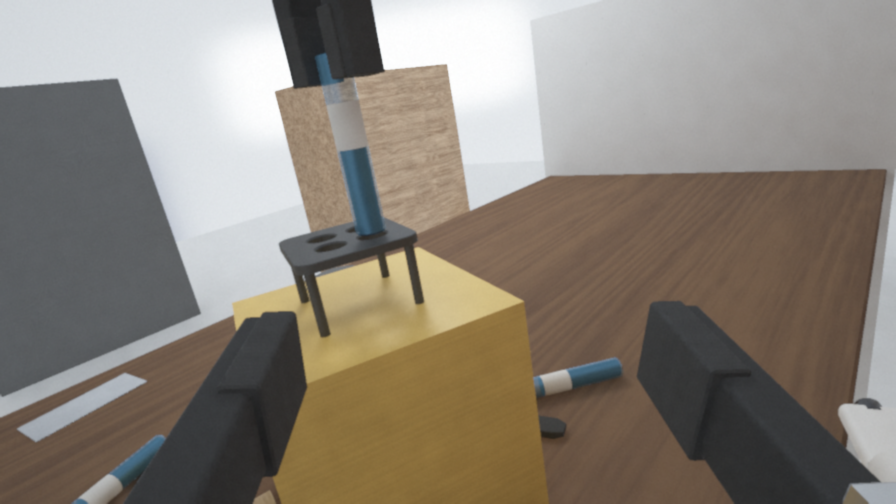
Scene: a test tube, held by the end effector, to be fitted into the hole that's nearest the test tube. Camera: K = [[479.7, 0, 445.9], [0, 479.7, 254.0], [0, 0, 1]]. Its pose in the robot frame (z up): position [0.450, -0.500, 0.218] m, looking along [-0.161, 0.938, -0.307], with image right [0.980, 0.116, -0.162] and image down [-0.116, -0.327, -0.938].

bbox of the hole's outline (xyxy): [357, 230, 387, 239]
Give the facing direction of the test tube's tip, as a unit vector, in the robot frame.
[0.00, 0.00, -1.00]
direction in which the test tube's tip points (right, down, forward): [0.16, 0.94, 0.31]
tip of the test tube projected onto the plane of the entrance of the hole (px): [372, 237]
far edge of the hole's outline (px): [371, 231]
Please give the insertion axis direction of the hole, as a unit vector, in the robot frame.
[0.00, 0.00, -1.00]
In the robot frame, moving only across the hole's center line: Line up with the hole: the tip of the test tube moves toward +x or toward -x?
-x
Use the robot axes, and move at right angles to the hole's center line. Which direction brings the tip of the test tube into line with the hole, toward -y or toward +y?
+y
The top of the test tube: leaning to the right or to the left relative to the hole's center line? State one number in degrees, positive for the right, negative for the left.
0
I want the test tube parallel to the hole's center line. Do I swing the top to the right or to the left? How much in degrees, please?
0°
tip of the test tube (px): [371, 231]
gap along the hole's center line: 2.9 mm
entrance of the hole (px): [372, 234]
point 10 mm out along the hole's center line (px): [367, 215]
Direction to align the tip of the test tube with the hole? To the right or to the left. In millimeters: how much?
0.0 mm
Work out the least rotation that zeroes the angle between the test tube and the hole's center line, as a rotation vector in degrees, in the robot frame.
[0, 0, 0]
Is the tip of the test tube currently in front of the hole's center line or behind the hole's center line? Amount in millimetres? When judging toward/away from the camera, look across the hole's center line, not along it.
in front, 5.6 mm
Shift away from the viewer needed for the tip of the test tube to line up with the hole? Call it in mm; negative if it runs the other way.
5.6
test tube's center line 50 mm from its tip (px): [348, 127]
